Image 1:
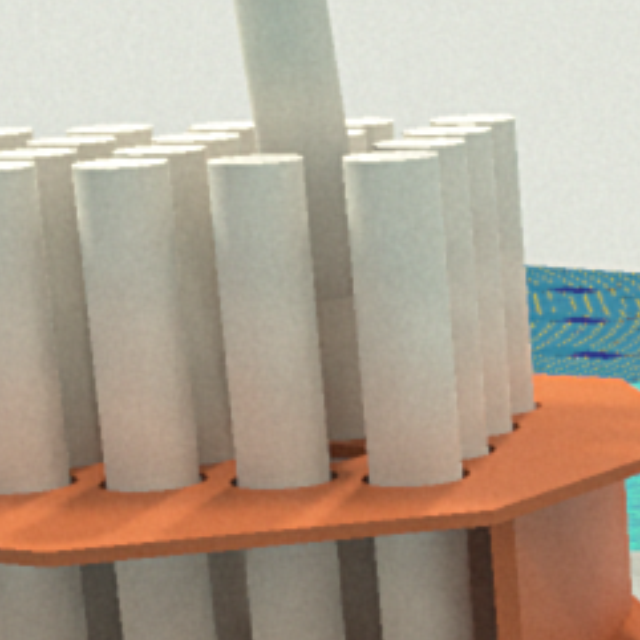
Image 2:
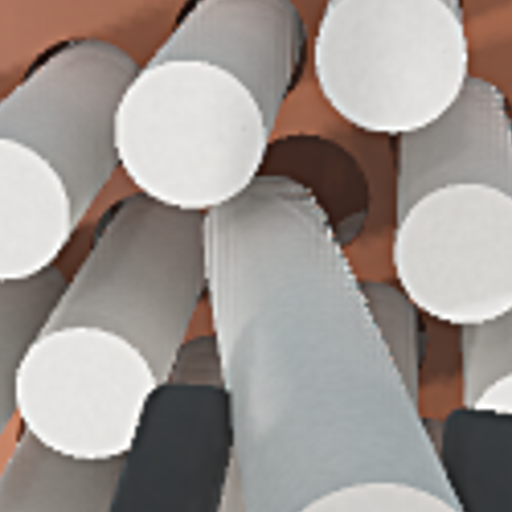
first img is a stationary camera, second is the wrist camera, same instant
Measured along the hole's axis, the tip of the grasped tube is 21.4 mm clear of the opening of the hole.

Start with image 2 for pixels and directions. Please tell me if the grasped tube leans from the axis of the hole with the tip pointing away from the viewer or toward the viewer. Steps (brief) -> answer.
Tip at (264, 235)
50 mm back along its center line: (324, 429)
If it were straight, that would be at (199, 453)
The difference has a component of 50.9 px toward the viewer
At about 14.22 px/mm, that's 50.9 / 14.22 = 3.6 mm
Its rear end leans asin(3.6 / 50) = 4° that way, so its tip points away from the viewer
=> Away

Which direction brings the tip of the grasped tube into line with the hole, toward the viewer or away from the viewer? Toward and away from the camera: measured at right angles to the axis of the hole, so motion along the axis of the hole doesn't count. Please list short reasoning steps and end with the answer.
Image 2: tip at (264, 235), hole at (304, 198)
Image 1: tip at (326, 289), hole at (316, 454)
Let g be the gap along the axis, d the offset away from image 2's camera, and s the offset to the right in image 2
s ≈ -2.8 mm
In image 2 it looks 4.1 mm out along the axis: 0.27 g + 0.96 d + 0.03 s = 4.1
In image 1 it looks 21.2 mm out along the axis: 0.99 g + 0.14 d - 0.11 s = 21.2
Solving: g = 21.3 mm, d = -1.6 mm
=> Away

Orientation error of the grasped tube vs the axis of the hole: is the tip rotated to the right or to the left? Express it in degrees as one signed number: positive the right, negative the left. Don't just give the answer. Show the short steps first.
Tip at (264, 235)
50 mm back along its center line: (324, 429)
If it were straight, that would be at (199, 453)
The difference has a component of 114.8 px to the right
At about 15.59 px/mm, that's 114.8 / 15.59 = 7.4 mm
Its rear end leans asin(7.4 / 50) = 9° that way, so its tip points to the left
=> -9
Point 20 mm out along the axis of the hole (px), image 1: (303, 302)
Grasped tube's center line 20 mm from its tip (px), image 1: (302, 138)
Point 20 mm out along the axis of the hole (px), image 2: (290, 254)
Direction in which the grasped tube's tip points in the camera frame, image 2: [-0.17, -0.34, 0.92]
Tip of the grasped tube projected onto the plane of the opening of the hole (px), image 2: (282, 177)
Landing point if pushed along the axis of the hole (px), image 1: (340, 452)

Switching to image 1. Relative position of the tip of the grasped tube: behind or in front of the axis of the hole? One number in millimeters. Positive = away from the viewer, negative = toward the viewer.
0.5
